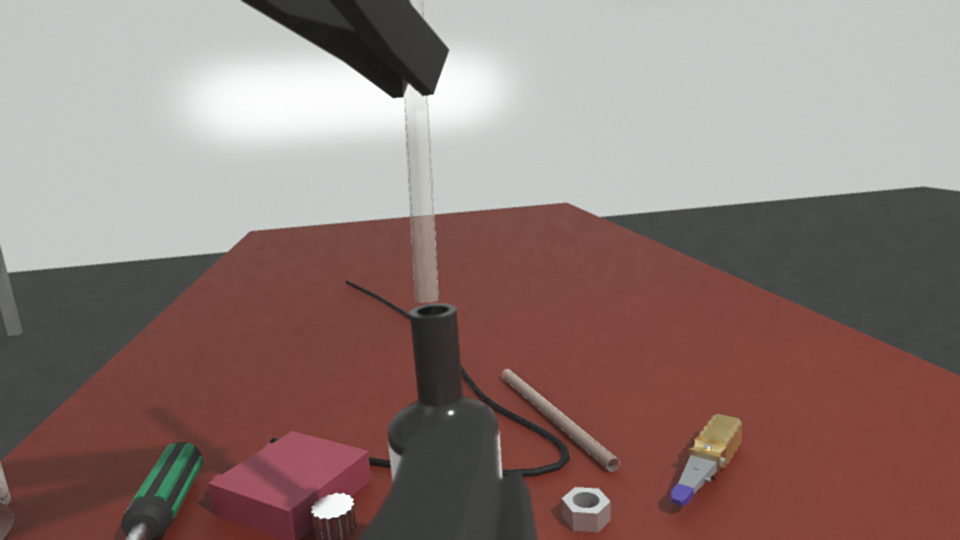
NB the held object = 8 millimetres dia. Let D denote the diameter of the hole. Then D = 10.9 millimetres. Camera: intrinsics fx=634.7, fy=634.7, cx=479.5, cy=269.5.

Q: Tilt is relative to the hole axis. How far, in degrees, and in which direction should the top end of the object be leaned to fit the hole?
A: 2° to the left
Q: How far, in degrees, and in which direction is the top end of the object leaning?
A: 2° to the right
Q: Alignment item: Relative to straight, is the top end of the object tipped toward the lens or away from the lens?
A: The top end is tipped 5° away from the lens.
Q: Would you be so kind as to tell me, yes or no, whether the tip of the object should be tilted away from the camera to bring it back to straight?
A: Yes
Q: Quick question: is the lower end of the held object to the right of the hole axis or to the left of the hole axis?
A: Left
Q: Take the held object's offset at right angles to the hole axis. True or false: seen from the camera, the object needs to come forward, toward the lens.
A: True
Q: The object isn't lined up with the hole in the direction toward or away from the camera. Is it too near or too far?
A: Too far
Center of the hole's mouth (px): (433, 310)
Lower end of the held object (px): (426, 300)
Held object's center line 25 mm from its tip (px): (422, 225)
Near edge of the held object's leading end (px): (427, 302)
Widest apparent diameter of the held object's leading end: 24 px
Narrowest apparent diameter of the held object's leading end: 5 px
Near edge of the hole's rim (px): (433, 315)
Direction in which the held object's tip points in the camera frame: [0.04, 0.99, 0.15]
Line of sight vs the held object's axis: 79 deg
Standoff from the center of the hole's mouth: 3.0 mm
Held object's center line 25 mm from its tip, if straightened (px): (420, 226)
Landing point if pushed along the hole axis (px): (427, 308)
